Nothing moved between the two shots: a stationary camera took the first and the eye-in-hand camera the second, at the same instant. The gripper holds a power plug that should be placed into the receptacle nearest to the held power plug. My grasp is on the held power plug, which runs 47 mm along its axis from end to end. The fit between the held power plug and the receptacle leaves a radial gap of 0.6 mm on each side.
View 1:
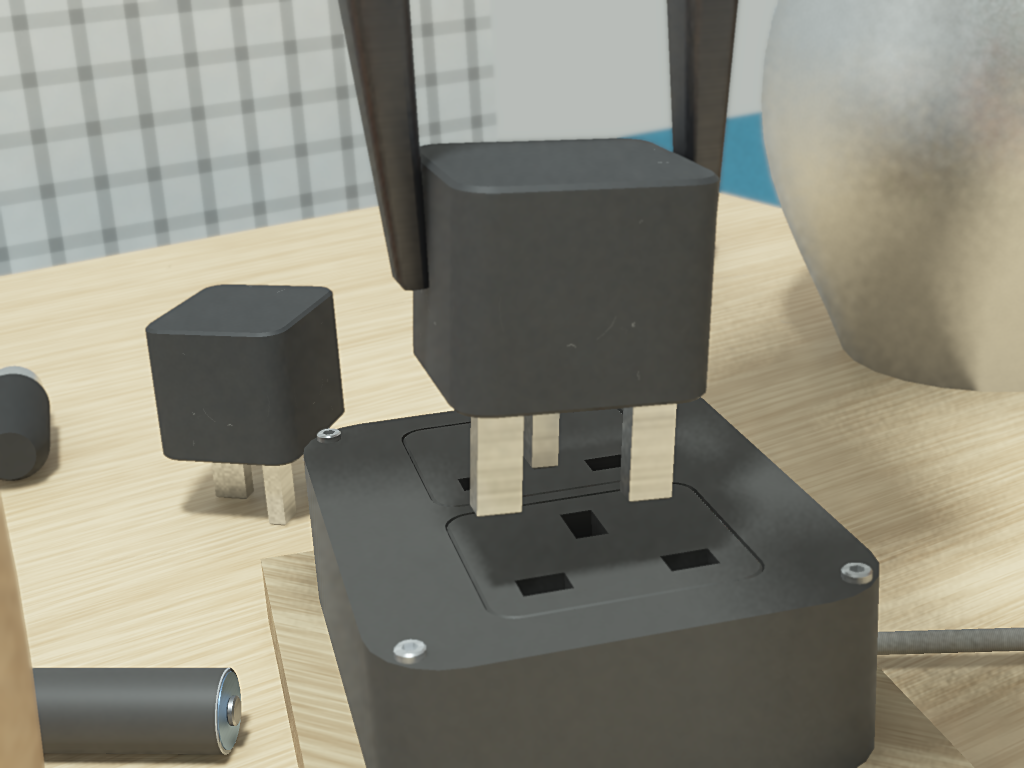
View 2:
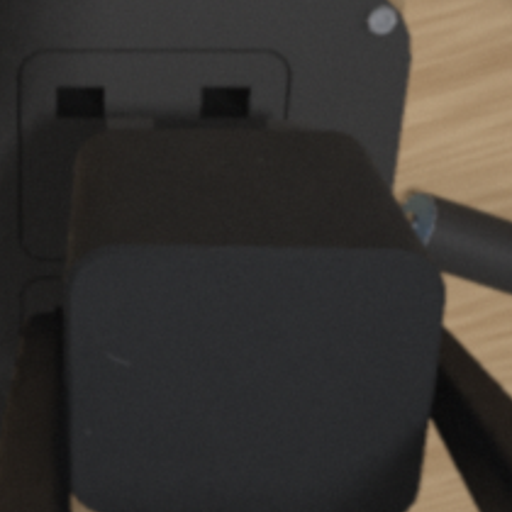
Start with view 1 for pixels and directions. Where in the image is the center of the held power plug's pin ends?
(551, 478)
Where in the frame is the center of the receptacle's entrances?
(598, 544)
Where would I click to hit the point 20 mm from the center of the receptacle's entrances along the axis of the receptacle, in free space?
(593, 420)
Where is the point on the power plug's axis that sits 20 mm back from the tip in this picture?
(555, 347)
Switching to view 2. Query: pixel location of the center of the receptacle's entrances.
(150, 159)
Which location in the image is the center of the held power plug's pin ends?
(206, 191)
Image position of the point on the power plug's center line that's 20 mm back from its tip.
(219, 261)
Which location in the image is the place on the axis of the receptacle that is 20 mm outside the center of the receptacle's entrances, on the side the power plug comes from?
(166, 219)
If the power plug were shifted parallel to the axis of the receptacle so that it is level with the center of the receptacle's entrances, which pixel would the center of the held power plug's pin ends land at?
(193, 158)
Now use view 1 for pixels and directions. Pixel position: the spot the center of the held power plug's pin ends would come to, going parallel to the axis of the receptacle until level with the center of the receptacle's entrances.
(555, 551)
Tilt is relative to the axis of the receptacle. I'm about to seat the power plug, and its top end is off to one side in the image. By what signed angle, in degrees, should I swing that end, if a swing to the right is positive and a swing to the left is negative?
-4°
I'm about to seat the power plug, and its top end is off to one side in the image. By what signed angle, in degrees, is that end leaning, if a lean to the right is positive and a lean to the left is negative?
4°
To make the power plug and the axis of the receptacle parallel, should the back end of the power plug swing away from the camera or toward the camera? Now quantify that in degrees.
1 degree toward
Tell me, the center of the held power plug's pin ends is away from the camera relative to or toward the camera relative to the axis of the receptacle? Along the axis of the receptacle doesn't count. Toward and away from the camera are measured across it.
Toward
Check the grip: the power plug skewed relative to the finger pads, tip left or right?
Left
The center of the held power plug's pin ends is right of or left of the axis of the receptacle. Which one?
Left
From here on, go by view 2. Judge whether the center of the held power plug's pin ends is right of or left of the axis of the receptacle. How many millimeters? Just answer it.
6 mm right
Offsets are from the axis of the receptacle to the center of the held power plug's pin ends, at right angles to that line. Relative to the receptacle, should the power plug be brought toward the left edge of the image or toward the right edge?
It should be brought toward the left edge.
